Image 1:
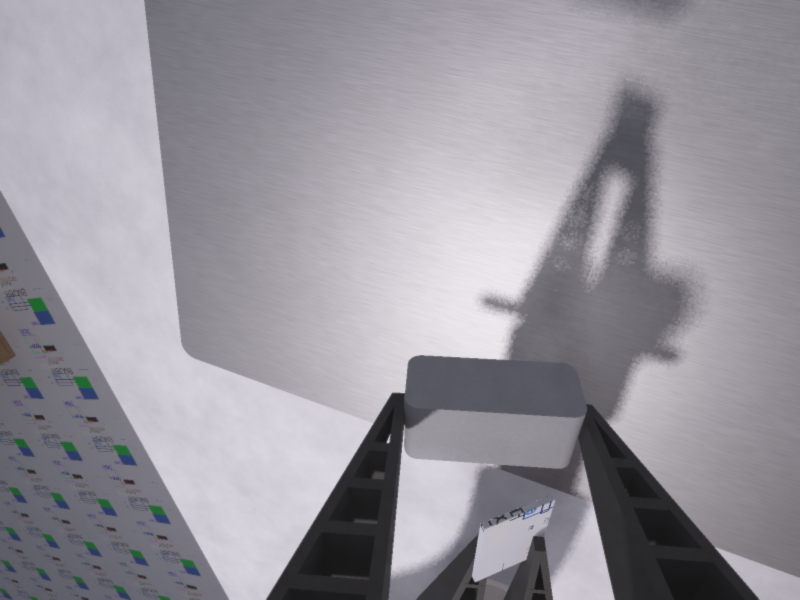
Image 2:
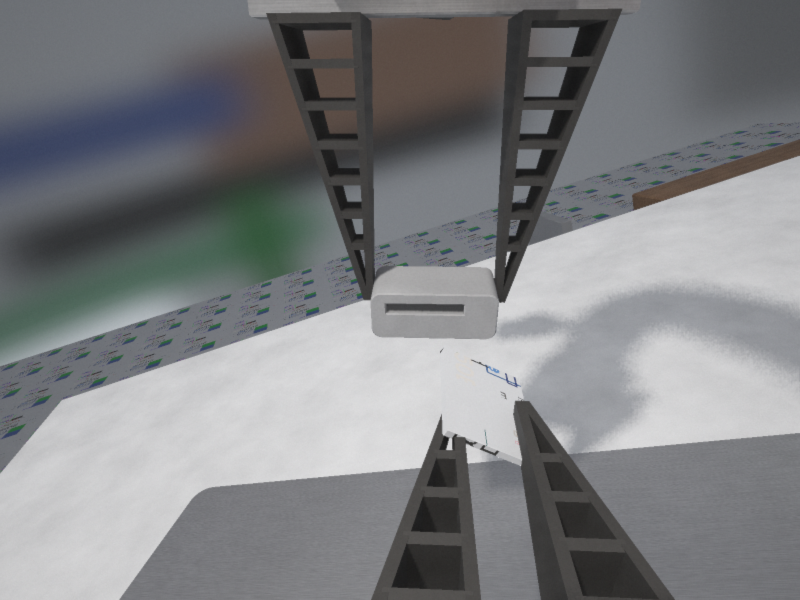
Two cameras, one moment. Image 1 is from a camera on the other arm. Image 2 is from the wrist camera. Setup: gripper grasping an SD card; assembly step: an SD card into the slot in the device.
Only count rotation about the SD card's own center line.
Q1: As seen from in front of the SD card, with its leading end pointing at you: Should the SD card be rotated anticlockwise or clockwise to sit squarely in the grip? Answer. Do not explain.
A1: Clockwise
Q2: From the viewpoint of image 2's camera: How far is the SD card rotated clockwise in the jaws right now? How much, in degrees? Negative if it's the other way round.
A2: 27
